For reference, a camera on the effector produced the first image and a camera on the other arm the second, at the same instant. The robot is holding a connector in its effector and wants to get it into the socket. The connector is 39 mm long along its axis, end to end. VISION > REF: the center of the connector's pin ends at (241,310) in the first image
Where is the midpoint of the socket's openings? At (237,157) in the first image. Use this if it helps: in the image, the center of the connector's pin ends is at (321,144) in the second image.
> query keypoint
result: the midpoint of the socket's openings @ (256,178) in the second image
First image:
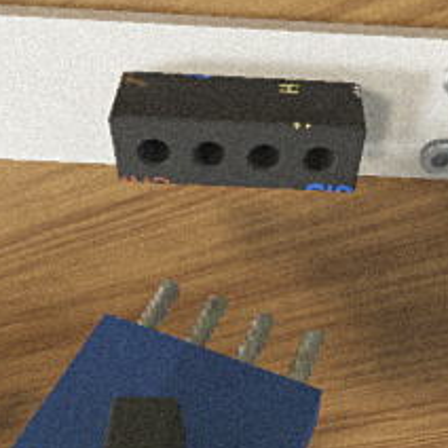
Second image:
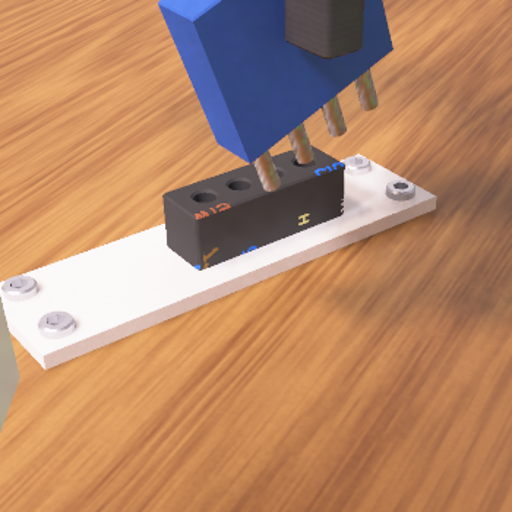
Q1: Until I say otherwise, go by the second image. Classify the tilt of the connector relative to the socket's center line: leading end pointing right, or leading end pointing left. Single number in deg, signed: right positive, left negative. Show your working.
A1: Leading end at (321,144)
20 mm back along its center line: (292,51)
If it were straight, that would be at (323,32)
The difference has a component of 32.0 px left
At about 6.12 px/mm, that's 32.0 / 6.12 = 5.2 mm
Its tail end leans asin(5.2 / 20) = 15° that way, so its leading end points right
Answer: 15

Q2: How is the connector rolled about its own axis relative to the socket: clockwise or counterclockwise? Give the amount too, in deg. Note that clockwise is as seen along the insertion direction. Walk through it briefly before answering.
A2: Across its leading end, its midline runs from (266,189) to (375,100)
Matched to the socket, that would run from (265,188) to (376,101)
So it's rolled about 1° counterclockwise
Answer: counterclockwise, 1°

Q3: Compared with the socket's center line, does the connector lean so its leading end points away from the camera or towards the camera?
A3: away

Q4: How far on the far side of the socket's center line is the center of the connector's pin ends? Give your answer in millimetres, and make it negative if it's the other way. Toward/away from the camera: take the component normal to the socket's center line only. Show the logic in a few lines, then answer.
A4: The second image: leading end at (321,144), socket at (256,178)
The first image: leading end at (241,310), socket at (237,157)
Let g be the gap along the axis, d the offset away from the second image's camera, and s the offset to the right in the second image
s ≈ 12.3 mm
In the second image it looks 5.6 mm out along the axis: 0.89 g + 0.46 d - 0.02 s = 5.6
In the first image it looks 23.0 mm out along the axis: 0.63 g - 0.65 d + 0.43 s = 23.0
Solving: g = 13.8 mm, d = -13.9 mm
Answer: -13.9
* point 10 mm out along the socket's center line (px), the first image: (234,204)
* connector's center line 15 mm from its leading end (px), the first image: (198,390)
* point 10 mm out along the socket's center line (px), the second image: (254,130)
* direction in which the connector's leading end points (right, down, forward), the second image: [0.25, 0.59, 0.77]
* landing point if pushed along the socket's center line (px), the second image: (320,212)
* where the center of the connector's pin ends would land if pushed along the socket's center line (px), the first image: (245,245)

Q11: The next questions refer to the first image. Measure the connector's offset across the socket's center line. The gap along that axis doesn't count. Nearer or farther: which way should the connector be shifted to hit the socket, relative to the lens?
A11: Nearer

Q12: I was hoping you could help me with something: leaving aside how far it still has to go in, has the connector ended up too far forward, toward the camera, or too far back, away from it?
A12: back
